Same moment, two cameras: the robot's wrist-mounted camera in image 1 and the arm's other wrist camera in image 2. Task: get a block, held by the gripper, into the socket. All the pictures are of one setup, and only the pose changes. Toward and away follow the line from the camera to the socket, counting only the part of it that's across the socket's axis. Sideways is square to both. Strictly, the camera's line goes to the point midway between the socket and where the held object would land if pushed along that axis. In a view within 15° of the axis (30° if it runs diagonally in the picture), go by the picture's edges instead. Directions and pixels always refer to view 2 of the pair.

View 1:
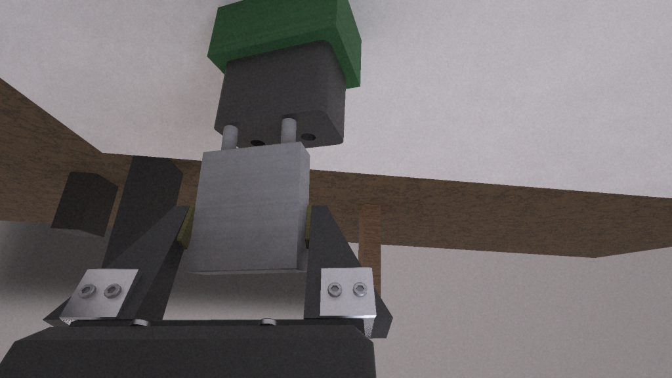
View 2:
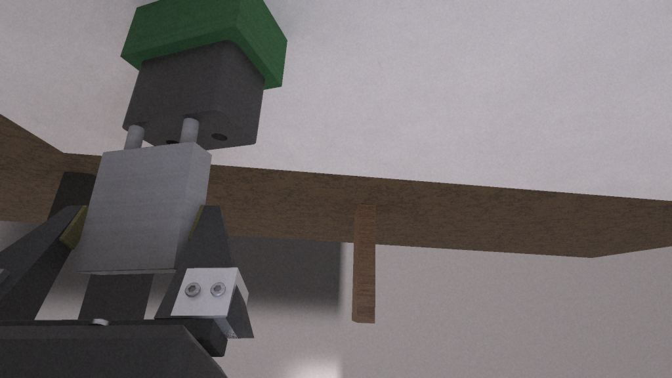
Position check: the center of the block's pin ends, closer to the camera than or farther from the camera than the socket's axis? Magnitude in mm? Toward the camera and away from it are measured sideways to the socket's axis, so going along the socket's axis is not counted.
Closer, 10.7 mm
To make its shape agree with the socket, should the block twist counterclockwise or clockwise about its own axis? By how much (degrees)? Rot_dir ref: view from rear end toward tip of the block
Counterclockwise, 6.3 degrees
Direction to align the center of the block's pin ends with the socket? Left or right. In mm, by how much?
Right, 15.3 mm

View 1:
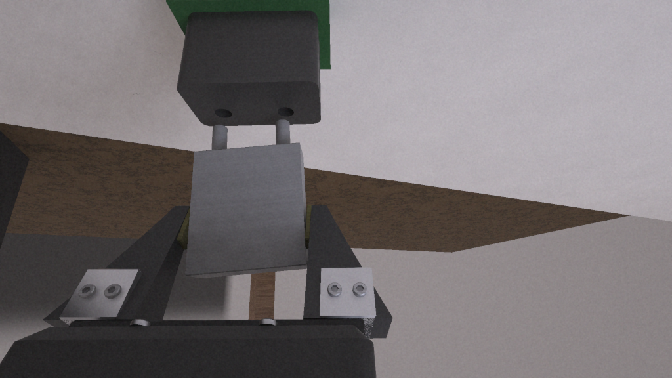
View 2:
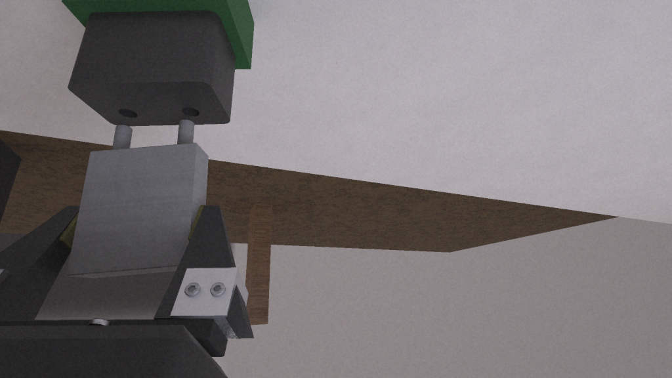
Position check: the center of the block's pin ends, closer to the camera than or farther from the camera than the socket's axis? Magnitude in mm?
Farther, 2.1 mm
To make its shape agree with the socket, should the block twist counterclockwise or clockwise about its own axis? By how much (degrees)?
Clockwise, 1.3 degrees
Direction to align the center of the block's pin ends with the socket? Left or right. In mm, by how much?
Right, 0.5 mm

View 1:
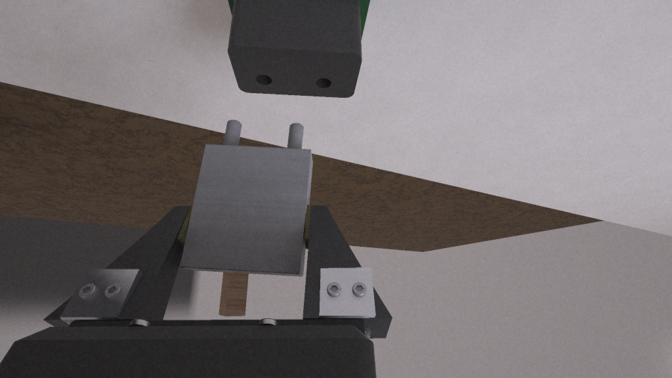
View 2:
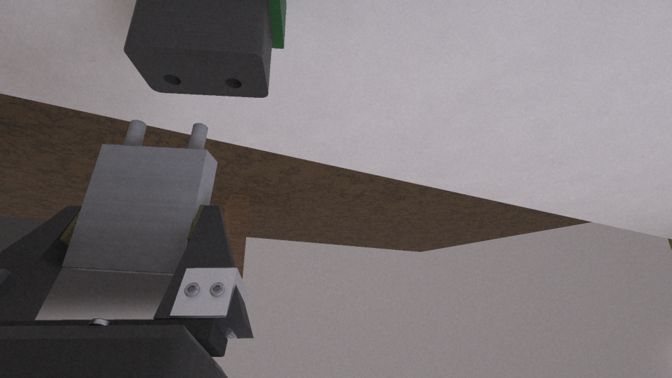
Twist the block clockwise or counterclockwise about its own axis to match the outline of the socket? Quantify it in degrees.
Clockwise, 5.1 degrees
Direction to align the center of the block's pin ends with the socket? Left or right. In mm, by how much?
Right, 11.0 mm

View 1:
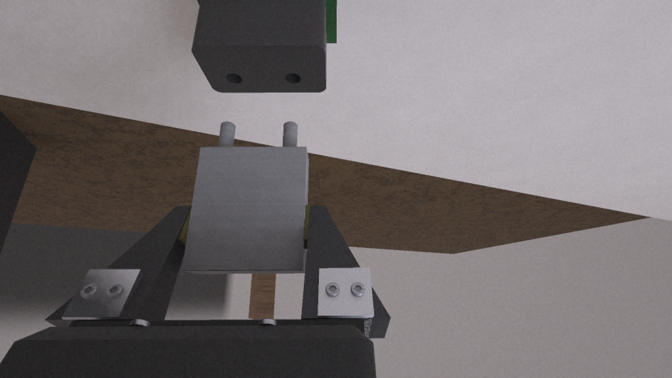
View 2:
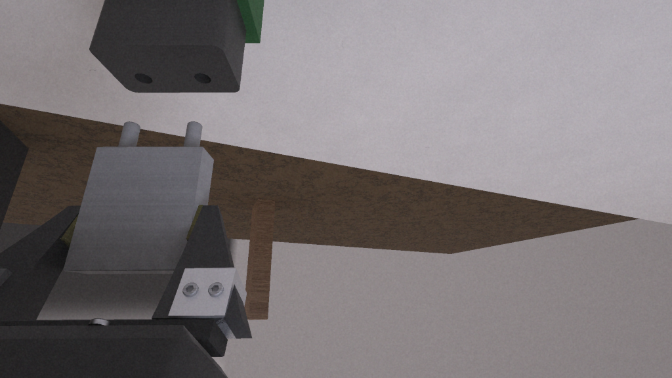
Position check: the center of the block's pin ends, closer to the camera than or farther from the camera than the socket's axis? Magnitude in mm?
0.0 mm
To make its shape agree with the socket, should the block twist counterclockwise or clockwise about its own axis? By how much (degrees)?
0.0 degrees
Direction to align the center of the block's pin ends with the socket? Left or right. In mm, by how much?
0.0 mm

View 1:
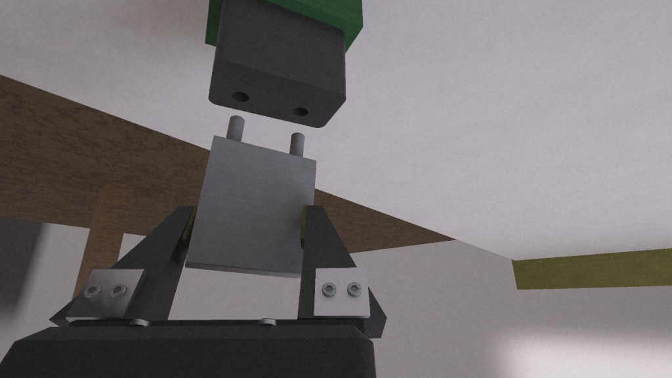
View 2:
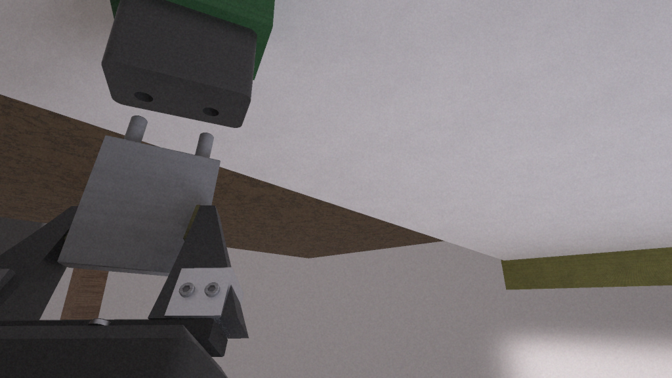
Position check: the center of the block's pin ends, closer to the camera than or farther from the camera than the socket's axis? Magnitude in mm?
Farther, 2.4 mm
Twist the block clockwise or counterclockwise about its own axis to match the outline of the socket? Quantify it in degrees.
Clockwise, 0.6 degrees
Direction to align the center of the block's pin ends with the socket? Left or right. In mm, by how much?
Left, 0.2 mm

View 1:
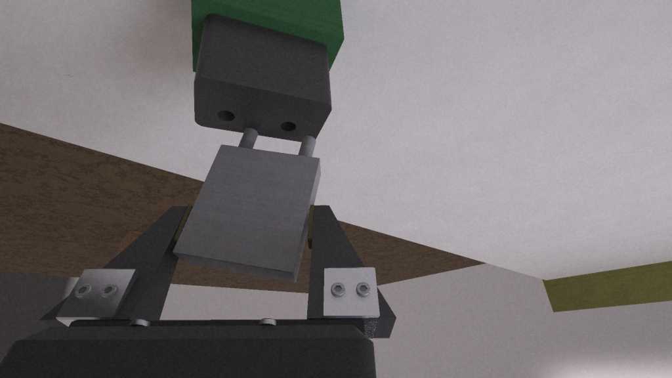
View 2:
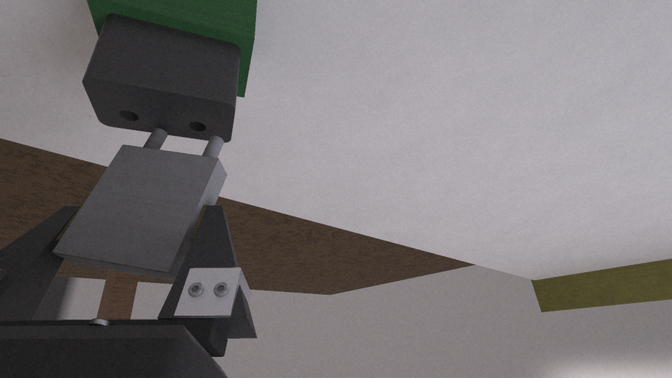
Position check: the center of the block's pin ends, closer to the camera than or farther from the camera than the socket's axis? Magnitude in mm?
Farther, 0.9 mm
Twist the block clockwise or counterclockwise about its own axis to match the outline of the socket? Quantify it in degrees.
Clockwise, 20.8 degrees
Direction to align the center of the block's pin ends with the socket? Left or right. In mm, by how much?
Left, 11.6 mm
